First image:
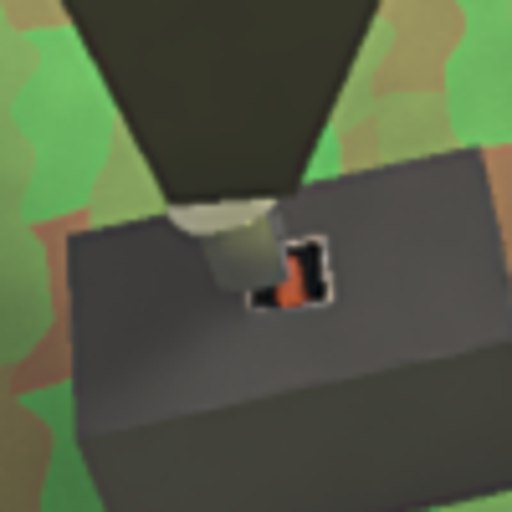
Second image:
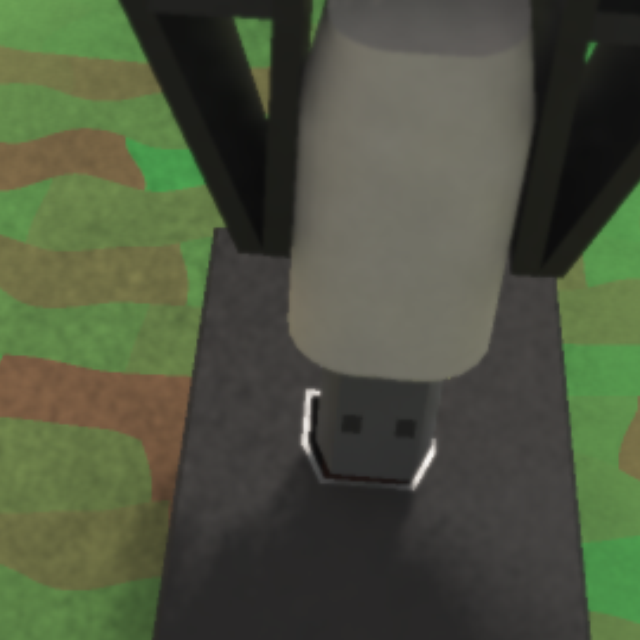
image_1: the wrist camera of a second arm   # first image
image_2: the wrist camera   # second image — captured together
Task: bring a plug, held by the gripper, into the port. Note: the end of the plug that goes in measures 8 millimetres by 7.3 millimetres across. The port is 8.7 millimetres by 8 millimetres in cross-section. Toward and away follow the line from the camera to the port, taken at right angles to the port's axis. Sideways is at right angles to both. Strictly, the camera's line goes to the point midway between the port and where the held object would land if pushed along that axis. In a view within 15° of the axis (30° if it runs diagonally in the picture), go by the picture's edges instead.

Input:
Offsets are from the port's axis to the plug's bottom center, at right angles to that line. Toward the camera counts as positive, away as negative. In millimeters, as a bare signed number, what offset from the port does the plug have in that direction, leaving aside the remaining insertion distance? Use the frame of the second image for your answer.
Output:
2.9
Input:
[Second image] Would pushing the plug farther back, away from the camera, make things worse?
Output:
No
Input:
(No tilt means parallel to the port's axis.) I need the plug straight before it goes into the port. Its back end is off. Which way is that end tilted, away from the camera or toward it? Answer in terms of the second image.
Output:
Toward the camera.
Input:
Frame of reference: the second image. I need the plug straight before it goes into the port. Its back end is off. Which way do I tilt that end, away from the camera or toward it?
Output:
Away from the camera.
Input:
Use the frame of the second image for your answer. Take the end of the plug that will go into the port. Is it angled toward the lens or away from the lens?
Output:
Away from the lens
